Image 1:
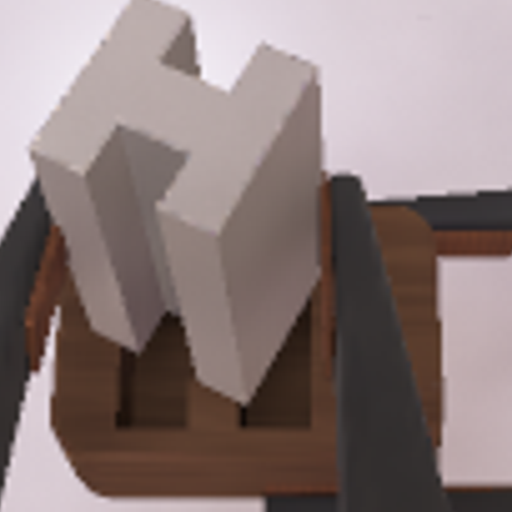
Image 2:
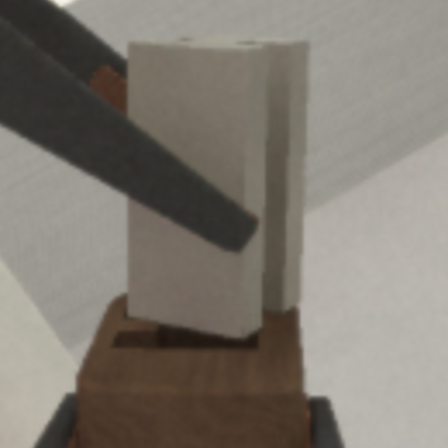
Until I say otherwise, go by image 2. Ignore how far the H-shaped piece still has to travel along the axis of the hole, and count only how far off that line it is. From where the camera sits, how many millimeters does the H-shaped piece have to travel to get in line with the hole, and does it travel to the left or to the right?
4.5 mm, to the left
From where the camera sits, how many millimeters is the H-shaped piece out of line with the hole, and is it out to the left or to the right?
4.5 mm, to the right
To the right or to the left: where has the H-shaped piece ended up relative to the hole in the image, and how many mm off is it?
To the right, 4.5 mm
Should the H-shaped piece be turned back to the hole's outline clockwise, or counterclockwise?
counterclockwise
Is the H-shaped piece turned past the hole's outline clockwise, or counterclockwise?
clockwise
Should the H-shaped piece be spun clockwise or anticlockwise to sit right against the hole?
anticlockwise
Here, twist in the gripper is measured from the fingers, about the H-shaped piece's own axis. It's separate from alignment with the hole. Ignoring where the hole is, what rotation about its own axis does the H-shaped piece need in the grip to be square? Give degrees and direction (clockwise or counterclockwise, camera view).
27° counterclockwise
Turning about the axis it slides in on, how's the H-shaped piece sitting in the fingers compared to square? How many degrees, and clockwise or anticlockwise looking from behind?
27 degrees clockwise
